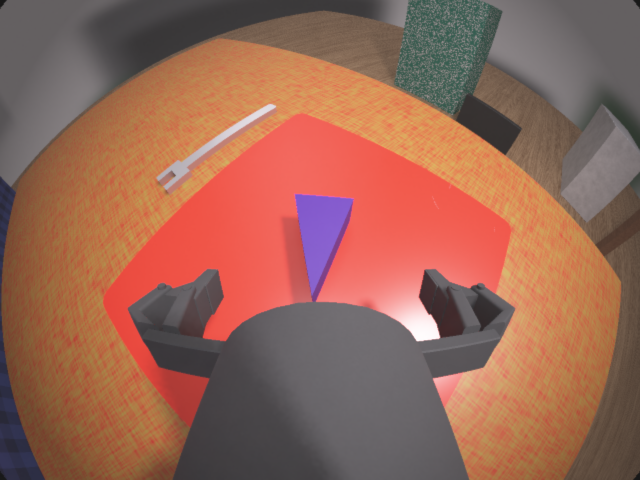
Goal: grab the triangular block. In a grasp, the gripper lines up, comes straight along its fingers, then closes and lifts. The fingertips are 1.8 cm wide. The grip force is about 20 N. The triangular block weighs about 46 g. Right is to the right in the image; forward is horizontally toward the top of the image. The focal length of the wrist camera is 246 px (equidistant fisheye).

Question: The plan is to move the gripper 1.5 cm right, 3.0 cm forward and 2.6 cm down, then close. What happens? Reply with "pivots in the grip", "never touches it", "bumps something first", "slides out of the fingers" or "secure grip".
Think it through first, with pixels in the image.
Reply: Open fingertips: (263, 253) and (420, 253)
Their height above the table: 2.5 cm
Way in: clear.
The fingers overlap it by 1.9 cm from their tips.
Width at the pads: 1.8 cm
Once gripped, the pads press on it about 20° from head-on.
Weight: about 46 g
Center of mass: (320, 235)
The pads can hold that.
Answer: secure grip
